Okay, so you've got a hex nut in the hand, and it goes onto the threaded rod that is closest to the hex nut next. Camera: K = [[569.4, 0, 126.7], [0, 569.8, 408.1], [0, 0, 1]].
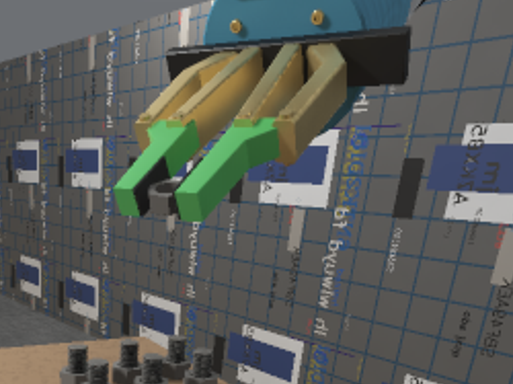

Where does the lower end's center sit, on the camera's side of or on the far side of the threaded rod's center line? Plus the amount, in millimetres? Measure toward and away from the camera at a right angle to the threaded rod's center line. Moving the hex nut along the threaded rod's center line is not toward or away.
Unclear from this view: somewhere between 2.0 mm to the far side and 13.0 mm to the far side. A closer look or another angle would help.
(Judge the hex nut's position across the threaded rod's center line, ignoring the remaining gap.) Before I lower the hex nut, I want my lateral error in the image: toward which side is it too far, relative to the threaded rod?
The right.
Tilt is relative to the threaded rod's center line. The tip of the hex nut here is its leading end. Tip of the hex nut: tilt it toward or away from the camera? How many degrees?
Toward, 21.4°
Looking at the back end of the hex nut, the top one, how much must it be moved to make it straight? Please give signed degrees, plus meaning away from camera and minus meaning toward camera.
+21.4°
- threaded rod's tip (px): [153, 355]
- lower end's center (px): [169, 207]
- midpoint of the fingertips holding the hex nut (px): [156, 204]
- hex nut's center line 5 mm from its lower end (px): [168, 193]
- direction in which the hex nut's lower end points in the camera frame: [0.13, 0.72, 0.68]
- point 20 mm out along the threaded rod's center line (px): [156, 303]
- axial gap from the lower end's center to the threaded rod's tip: 52.8 mm
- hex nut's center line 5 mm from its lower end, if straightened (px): [170, 191]
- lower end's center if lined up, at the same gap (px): [162, 207]
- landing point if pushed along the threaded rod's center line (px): [159, 352]
